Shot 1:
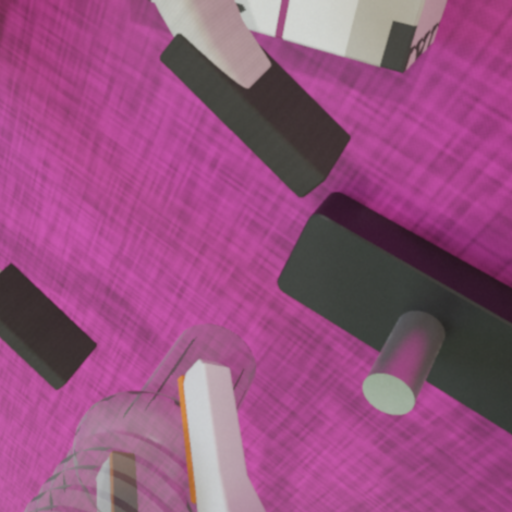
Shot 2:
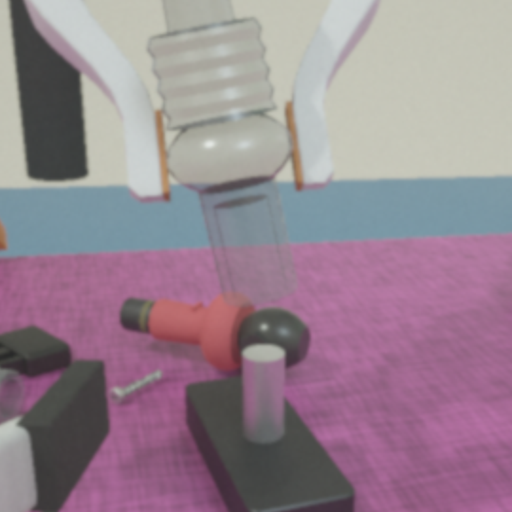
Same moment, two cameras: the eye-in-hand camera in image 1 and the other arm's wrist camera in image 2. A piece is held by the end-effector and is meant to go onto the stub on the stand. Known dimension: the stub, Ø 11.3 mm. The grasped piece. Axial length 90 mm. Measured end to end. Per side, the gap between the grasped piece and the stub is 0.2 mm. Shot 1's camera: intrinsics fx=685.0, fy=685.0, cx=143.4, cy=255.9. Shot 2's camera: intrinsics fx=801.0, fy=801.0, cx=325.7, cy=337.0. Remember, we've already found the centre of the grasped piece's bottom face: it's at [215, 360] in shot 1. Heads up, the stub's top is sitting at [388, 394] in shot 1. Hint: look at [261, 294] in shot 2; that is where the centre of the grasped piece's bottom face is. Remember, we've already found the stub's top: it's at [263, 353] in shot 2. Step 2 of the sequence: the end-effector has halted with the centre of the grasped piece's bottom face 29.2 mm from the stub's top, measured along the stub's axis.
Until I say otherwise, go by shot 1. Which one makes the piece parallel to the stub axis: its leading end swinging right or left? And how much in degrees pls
Right, 7°
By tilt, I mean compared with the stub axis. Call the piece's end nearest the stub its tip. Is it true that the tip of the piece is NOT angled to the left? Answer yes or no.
no
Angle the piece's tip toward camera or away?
toward
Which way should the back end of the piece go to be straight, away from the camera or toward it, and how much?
Away from the camera, 11 degrees.
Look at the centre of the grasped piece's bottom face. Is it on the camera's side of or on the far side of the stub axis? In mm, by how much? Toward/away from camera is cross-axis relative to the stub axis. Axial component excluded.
Camera's side, 11.0 mm
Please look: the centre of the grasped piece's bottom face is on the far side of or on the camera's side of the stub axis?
Camera's side
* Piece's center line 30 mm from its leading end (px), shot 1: [153, 461]
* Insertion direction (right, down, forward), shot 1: [0.56, -0.49, 0.67]
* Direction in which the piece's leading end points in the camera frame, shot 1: [0.41, -0.41, 0.81]
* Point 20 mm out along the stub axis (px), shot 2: [264, 283]
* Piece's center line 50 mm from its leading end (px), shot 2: [208, 58]
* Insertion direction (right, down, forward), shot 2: [-0.03, 0.92, 0.38]
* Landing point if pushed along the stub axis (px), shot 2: [260, 411]
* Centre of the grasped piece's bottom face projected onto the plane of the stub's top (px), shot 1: [278, 282]
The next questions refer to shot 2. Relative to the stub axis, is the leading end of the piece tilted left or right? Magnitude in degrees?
Right, 12°
